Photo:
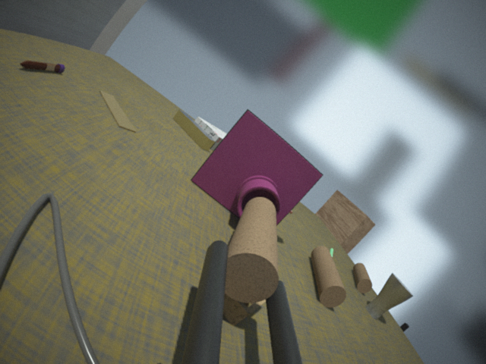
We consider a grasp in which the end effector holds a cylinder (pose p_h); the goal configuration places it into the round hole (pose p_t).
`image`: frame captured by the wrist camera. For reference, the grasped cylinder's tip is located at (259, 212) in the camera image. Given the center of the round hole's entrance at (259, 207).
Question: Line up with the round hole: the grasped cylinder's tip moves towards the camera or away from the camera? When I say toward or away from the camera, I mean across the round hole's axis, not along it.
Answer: towards

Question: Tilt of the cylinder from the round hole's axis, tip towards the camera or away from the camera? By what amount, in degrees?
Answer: away, 5°

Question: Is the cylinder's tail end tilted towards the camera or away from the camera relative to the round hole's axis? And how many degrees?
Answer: towards, 5°

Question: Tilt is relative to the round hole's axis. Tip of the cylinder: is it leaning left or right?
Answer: Right.

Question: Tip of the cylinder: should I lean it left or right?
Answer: Left.

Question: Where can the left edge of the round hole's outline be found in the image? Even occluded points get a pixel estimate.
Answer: (241, 209)

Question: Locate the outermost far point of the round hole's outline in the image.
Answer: (261, 224)

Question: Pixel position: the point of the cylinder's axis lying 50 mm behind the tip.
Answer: (256, 234)

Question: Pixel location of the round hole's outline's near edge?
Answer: (257, 190)

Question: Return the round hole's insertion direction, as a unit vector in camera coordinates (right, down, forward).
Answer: [0.03, -0.24, 0.97]

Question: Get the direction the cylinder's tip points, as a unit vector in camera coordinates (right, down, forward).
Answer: [0.12, -0.17, 0.98]

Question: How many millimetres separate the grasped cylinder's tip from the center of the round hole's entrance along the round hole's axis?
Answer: Can't tell exactly at this size: roughly 1 to 23 mm. A closer look would settle it.

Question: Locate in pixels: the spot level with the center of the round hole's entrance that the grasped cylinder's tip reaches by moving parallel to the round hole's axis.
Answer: (259, 209)
